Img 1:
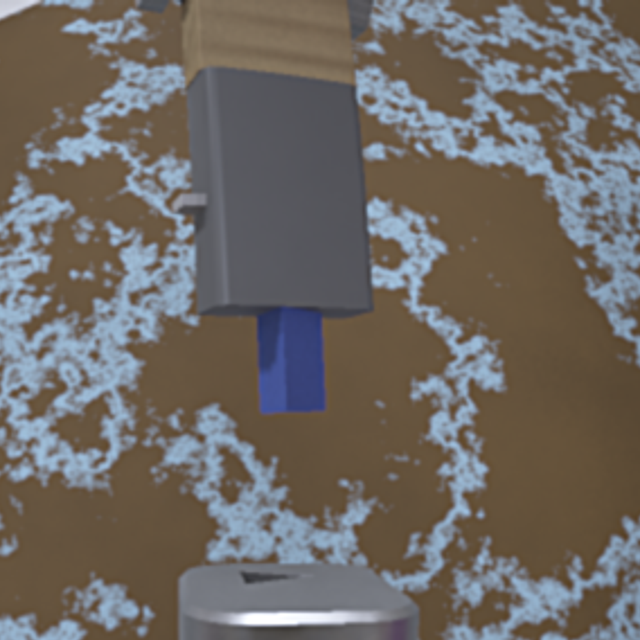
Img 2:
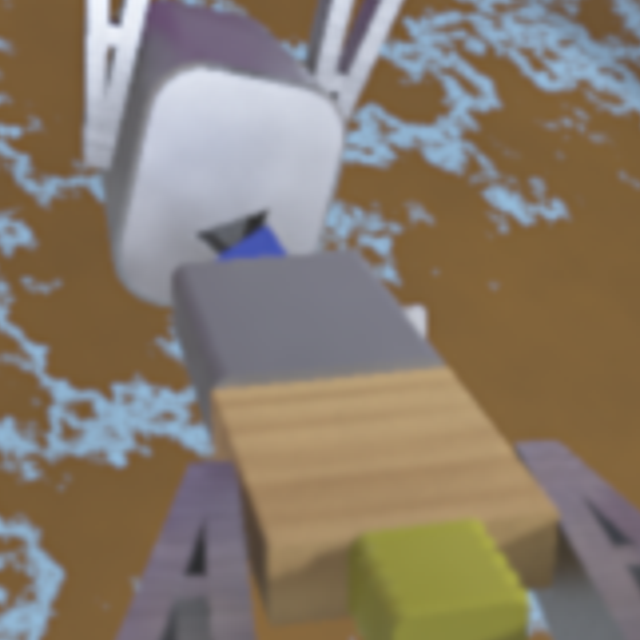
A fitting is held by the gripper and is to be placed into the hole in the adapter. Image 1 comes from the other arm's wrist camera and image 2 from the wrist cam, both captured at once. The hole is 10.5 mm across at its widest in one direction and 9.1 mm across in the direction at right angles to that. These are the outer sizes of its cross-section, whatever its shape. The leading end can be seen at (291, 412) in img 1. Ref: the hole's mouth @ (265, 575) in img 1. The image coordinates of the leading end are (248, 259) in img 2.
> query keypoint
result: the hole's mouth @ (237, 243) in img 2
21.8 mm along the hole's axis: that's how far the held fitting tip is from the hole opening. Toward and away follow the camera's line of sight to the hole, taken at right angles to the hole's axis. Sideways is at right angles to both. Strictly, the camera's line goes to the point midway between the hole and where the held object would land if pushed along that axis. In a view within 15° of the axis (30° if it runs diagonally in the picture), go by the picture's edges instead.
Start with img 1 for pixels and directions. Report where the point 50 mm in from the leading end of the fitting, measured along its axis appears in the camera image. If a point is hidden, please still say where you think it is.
(269, 49)
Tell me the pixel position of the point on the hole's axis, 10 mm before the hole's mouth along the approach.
(266, 501)
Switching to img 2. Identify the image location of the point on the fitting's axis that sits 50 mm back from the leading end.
(347, 442)
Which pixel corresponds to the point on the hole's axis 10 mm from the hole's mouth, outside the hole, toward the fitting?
(247, 266)
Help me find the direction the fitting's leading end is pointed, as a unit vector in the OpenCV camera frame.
[-0.13, -0.22, 0.97]
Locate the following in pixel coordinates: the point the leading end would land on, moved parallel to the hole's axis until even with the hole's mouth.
(226, 208)
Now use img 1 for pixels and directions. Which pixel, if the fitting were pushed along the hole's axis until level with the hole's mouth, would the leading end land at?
(290, 581)
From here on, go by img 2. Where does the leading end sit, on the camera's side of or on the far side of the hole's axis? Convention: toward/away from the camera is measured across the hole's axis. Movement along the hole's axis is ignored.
camera's side
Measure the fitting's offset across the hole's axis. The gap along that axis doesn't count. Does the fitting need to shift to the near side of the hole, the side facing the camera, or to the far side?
far
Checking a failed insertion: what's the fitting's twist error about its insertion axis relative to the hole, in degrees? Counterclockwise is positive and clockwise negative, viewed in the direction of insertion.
14.9°
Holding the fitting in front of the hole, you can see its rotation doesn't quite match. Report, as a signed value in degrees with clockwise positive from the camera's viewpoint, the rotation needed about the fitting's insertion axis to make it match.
+14.9 degrees
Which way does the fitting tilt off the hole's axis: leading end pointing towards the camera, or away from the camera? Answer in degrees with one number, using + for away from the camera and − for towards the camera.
-1.2
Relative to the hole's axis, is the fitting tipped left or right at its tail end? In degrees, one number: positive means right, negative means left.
1.5
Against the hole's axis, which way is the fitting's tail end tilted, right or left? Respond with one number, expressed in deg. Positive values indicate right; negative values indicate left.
1.5
